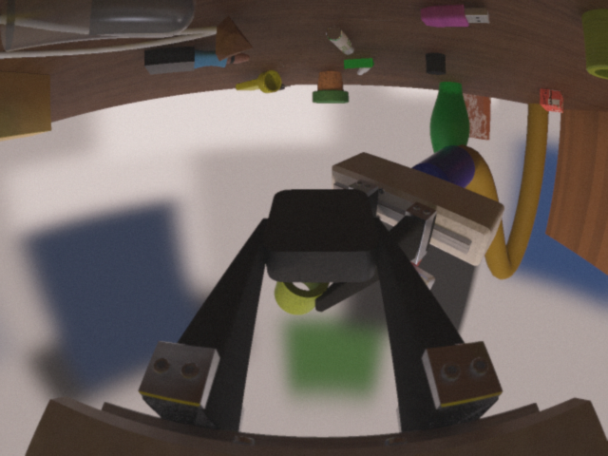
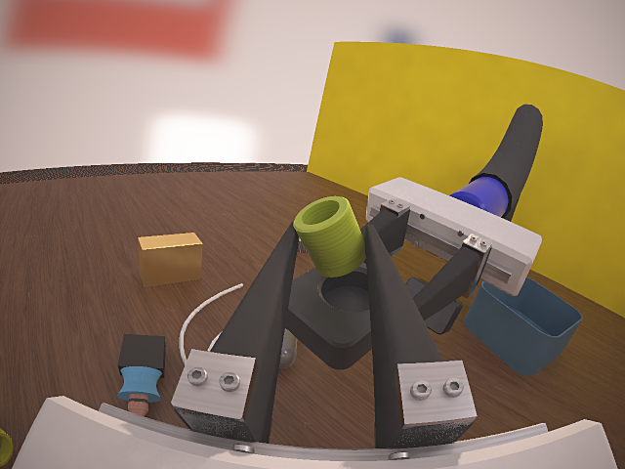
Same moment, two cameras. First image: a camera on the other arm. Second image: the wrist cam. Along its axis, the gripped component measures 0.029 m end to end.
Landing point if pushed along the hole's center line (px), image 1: (305, 254)
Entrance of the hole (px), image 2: (351, 287)
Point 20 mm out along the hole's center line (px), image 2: (354, 256)
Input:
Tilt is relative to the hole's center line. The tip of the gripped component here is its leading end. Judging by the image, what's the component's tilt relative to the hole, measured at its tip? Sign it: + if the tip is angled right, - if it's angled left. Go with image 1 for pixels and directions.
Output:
14.5°
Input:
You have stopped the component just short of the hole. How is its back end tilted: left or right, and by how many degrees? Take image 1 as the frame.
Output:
Left, 14.5°
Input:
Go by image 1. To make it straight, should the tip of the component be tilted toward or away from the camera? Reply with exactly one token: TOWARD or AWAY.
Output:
AWAY
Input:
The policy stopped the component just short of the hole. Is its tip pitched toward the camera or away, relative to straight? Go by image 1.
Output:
Its tip is pitched toward the camera.
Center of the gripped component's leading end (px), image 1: (305, 274)
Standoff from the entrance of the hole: 15 mm
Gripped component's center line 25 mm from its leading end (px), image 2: (323, 218)
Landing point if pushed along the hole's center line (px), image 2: (340, 278)
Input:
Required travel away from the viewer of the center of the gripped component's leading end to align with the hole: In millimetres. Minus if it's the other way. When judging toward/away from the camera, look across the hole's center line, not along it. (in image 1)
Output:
0
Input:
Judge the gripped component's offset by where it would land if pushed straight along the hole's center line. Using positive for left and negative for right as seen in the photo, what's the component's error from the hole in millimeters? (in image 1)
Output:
+9 mm
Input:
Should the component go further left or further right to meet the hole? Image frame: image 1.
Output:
right
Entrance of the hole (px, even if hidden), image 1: (321, 254)
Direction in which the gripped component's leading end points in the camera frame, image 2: [0.38, 0.79, 0.48]
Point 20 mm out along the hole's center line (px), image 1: (321, 280)
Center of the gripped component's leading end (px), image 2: (341, 257)
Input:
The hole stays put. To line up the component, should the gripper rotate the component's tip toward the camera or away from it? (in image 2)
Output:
Rotate the tip 3.2° toward the camera.
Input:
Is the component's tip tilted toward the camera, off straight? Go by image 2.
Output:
No.
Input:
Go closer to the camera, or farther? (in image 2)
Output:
Closer.
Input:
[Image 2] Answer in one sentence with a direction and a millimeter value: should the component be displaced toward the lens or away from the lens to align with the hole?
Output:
It should be displaced 6 mm toward the lens.
